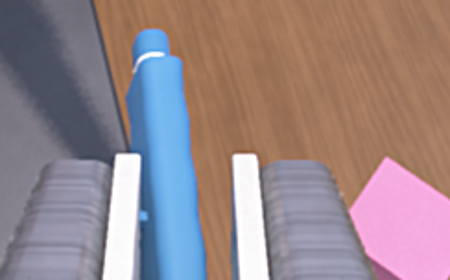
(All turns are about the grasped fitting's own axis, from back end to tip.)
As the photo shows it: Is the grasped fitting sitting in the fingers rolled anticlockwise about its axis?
No
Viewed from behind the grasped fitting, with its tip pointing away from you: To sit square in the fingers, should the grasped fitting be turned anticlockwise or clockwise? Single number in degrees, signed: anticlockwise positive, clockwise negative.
15
